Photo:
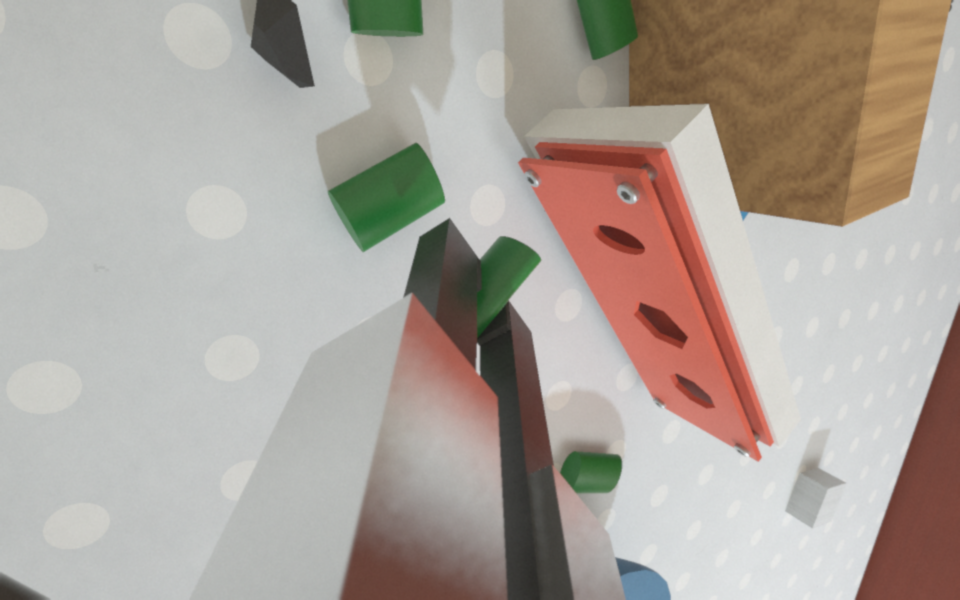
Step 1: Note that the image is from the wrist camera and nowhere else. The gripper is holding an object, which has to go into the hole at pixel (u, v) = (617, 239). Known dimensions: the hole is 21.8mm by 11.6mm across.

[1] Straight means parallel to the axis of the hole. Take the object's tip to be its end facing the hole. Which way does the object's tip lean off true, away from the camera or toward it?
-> Toward

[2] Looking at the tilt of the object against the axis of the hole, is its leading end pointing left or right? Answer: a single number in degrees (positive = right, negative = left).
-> -5

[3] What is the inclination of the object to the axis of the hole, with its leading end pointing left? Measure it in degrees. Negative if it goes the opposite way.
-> 5

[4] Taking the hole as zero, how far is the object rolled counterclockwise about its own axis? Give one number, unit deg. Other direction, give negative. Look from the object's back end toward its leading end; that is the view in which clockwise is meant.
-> 9

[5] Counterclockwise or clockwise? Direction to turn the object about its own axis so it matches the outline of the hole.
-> clockwise

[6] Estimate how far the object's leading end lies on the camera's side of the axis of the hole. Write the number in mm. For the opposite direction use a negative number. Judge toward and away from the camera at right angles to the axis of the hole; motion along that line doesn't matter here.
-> 12.8

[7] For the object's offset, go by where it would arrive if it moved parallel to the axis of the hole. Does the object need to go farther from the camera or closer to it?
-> Farther from the camera, by 12.8 mm.
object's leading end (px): x=518, y=249
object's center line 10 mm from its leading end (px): x=496, y=276
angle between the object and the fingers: 61°
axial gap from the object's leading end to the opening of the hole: 29.3 mm
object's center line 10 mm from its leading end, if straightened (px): x=494, y=273
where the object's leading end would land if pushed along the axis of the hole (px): x=586, y=182
